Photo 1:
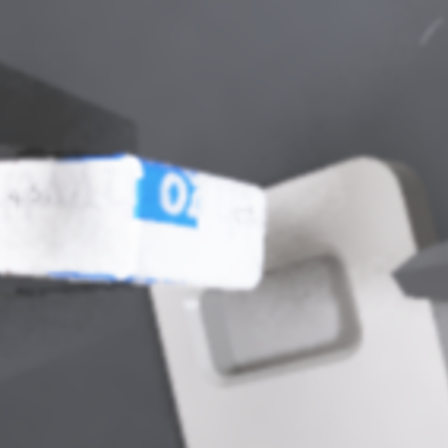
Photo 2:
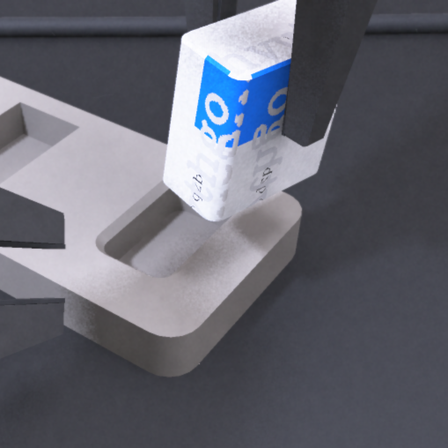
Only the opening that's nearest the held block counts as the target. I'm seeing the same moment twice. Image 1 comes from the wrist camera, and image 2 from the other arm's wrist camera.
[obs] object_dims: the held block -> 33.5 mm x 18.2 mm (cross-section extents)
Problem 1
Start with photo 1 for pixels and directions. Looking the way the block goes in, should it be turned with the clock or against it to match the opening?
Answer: Against it
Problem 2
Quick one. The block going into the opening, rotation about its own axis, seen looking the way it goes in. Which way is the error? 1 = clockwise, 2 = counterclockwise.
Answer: 1
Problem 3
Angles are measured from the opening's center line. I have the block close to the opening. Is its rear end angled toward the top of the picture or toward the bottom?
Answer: Top
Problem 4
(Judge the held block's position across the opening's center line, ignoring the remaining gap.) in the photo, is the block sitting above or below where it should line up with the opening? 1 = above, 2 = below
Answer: 1
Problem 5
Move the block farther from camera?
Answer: No
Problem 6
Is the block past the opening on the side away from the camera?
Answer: Yes
